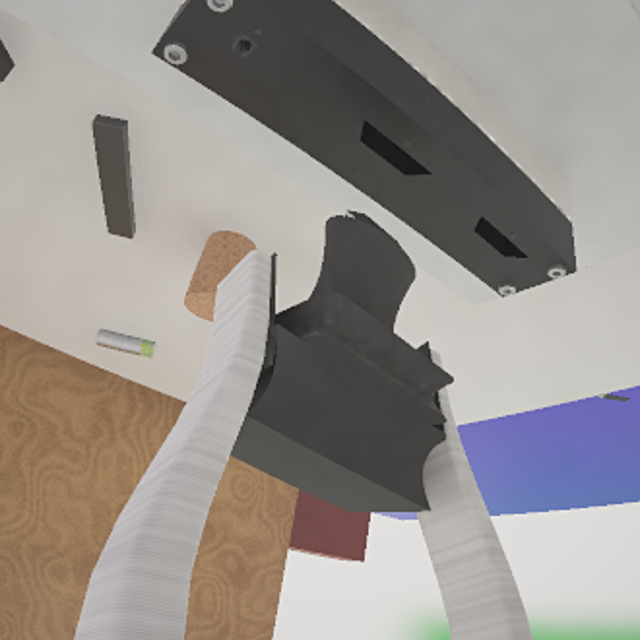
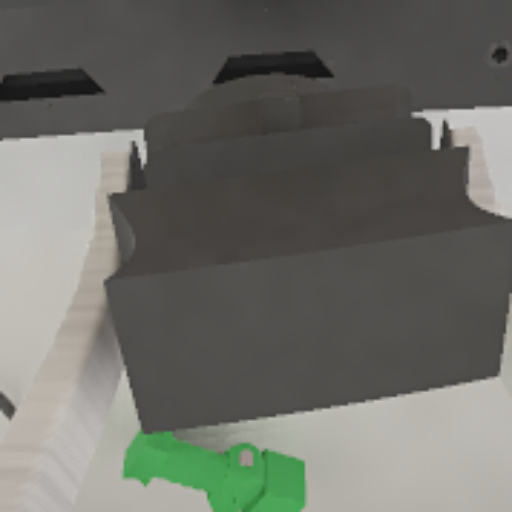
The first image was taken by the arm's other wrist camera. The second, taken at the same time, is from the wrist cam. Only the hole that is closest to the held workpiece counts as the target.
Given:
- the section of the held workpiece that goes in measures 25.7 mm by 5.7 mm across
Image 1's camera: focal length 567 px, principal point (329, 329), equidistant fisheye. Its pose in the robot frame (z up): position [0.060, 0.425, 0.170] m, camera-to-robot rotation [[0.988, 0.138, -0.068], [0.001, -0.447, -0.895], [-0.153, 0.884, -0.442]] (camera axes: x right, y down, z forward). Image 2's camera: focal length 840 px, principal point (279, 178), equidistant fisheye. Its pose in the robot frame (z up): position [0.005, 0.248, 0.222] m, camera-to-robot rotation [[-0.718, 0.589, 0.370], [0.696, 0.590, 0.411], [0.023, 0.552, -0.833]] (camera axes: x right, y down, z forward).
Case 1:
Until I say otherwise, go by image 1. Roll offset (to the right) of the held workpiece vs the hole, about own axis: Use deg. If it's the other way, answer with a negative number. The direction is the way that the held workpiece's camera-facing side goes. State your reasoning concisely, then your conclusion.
Across its tip, its midline runs from (363, 216) to (392, 241)
Matched to the hole, that would run from (363, 216) to (392, 241)
So it's rolled about 0°
Answer: 0

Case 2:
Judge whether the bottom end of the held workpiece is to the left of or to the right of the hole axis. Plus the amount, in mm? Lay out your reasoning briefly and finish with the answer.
Tip at (378, 229), hole at (391, 153)
Gap along the axis ≈ 23.2 mm
Pushed straight in, it lands at (386, 167)
Its miss has a component of 3.3 px to the left
Scale that way ≈ 3.47 px/mm
Offset = 3.3 / 3.47 = 1.0 mm
Answer: left, 1.0 mm

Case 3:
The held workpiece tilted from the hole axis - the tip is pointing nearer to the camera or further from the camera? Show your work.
If it were straight, the held workpiece would be seen about 53° from end-on
It's seen about 50° from end-on
Its tail end leans 53 - 50 = 3° nearer to the camera, so its tip points further from the camera
Answer: further

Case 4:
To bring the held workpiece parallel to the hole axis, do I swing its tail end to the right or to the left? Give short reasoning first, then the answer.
Tip at (378, 229)
50 mm back along its center line: (330, 395)
If it were straight, that would be at (353, 405)
The difference has a component of 24.0 px to the left
At about 4.43 px/mm, that's 24.0 / 4.43 = 5.4 mm
Its tail end leans asin(5.4 / 50) = 6° that way, so its tip points to the right
Answer: right

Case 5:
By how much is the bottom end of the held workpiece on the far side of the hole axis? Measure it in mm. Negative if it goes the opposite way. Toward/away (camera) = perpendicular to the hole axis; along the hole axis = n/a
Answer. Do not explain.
6.2

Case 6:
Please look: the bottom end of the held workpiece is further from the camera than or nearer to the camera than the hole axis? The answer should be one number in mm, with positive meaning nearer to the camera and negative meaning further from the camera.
-6.2
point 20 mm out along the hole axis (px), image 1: (384, 206)
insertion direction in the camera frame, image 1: [0.15, -0.88, 0.44]
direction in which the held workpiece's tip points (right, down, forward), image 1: [0.26, -0.83, 0.49]
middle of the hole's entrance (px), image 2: (272, 67)
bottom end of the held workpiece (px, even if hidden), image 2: (255, 95)
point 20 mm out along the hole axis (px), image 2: (273, 110)
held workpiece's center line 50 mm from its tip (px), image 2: (297, 248)
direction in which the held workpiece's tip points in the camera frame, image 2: [-0.15, -0.52, 0.84]
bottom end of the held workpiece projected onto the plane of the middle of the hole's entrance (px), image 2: (255, 46)

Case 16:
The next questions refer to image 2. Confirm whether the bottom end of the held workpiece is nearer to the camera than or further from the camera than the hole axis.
nearer

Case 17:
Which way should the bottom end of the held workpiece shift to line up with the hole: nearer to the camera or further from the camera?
further

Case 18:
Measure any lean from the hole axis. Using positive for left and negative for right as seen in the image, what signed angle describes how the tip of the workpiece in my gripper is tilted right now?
7°

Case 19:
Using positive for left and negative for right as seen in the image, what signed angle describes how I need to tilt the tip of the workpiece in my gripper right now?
-7°
